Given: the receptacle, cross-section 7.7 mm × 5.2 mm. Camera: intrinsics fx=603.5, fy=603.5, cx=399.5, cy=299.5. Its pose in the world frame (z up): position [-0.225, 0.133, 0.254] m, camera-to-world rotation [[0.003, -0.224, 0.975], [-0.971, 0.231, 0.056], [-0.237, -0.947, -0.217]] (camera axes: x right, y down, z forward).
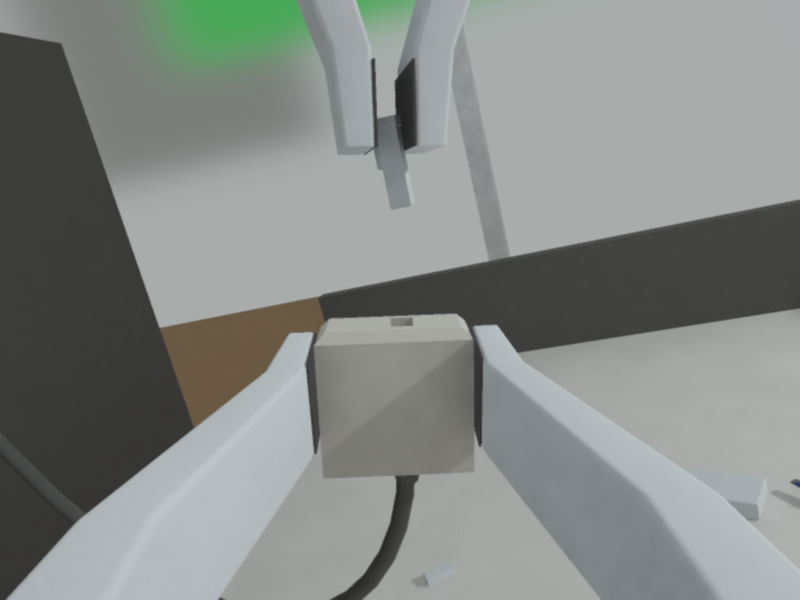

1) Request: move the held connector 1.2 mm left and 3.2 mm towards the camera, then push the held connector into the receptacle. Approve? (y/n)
No. That move goes the wrong way. Swing the held connector's rear end 9° right, pivoting on its leading end. Turn it 9° counterclockwise, as seen from its rear end. Move the held connector 1.2 mm left and 3.2 mm away from the camera. Then push it straight in.
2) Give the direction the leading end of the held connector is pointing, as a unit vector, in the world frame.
[0.01, 0.04, -1.00]
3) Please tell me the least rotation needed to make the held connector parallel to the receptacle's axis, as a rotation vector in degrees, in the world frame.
[9, 0, 0]
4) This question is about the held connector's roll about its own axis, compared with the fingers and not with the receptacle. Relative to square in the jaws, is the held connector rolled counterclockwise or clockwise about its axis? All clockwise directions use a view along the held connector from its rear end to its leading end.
Clockwise
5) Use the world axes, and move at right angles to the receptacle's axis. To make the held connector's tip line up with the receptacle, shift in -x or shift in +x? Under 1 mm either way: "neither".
+x
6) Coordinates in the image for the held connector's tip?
[403, 206]
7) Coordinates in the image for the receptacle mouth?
[401, 321]
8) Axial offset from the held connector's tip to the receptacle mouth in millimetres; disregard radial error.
26.8 mm
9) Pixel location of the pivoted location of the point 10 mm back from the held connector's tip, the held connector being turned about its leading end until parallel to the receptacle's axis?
[401, 159]
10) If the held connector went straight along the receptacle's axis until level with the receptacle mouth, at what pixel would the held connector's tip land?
[407, 325]
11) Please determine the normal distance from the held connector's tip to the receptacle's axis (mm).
3.4
